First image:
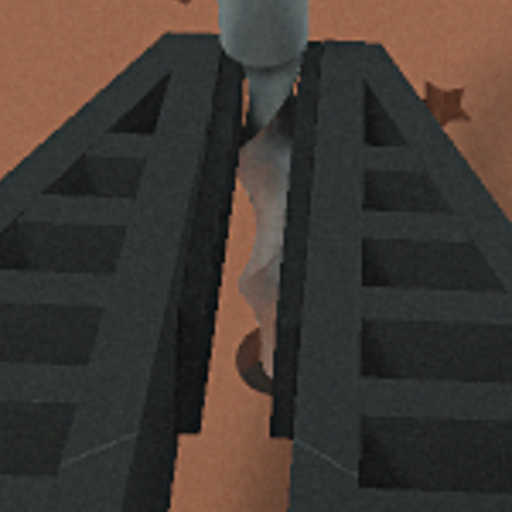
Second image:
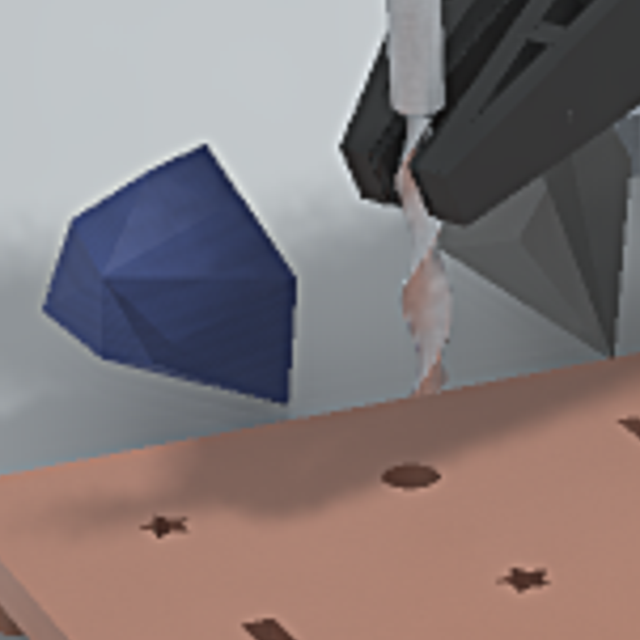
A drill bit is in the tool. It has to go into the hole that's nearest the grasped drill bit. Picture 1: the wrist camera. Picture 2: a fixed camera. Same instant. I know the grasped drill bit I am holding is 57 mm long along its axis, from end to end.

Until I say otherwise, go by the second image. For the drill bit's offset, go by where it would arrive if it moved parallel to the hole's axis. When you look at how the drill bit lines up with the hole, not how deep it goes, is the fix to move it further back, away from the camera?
No

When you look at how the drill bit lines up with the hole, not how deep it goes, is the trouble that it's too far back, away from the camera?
Yes
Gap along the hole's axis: 8.7 mm

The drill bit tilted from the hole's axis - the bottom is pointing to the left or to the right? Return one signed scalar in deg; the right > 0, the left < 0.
1

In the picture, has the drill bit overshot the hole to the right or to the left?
It has overshot to the right.

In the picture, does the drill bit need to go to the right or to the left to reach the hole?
It needs to go to the left.
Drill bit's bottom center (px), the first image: (278, 346)
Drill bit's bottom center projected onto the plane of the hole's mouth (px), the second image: (431, 463)
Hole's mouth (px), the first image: (275, 359)
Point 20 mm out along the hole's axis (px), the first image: (280, 213)
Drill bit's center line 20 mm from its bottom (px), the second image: (422, 212)
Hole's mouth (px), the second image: (410, 476)
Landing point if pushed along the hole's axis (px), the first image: (276, 404)
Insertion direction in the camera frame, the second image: [-0.03, 0.89, 0.45]
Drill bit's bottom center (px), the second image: (429, 386)

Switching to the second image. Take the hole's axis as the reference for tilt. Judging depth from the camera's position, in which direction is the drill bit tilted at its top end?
Toward the camera's position

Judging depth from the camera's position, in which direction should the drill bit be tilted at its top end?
Away from the camera's position
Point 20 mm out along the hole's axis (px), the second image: (407, 296)

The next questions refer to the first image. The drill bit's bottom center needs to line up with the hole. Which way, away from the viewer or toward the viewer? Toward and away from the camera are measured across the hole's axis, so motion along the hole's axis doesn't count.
Away

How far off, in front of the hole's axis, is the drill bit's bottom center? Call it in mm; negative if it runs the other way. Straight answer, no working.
3.7
